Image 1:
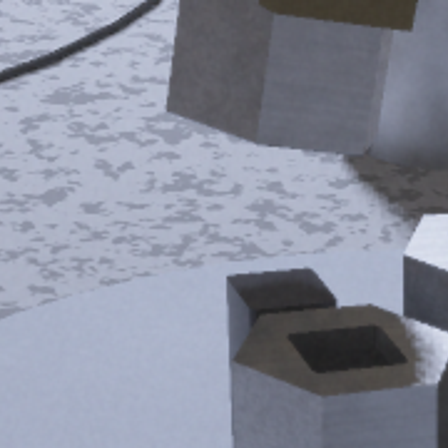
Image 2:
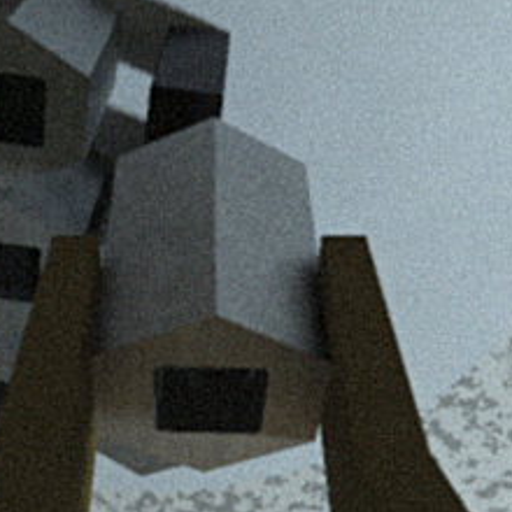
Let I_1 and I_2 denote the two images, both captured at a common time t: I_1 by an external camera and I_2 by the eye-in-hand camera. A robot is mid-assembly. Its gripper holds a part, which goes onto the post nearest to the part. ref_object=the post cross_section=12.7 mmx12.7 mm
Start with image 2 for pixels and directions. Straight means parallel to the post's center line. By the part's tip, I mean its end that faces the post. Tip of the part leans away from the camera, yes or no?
No

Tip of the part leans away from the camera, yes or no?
No

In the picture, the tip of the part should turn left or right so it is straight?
right

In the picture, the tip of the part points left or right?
left

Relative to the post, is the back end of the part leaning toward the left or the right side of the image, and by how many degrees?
Toward the right side, 5 degrees

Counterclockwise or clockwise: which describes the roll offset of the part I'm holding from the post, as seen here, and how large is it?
Counterclockwise, 4°.

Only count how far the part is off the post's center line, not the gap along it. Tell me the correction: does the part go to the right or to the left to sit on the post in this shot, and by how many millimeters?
To the left, 6.0 millimeters

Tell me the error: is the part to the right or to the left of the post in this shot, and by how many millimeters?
To the right, 6.0 millimeters

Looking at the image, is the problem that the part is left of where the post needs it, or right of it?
It's right of it.

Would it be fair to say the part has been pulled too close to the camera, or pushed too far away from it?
pushed

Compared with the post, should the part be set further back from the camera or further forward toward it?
Further forward

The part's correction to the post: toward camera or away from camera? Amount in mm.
Toward camera, 1.1 mm.
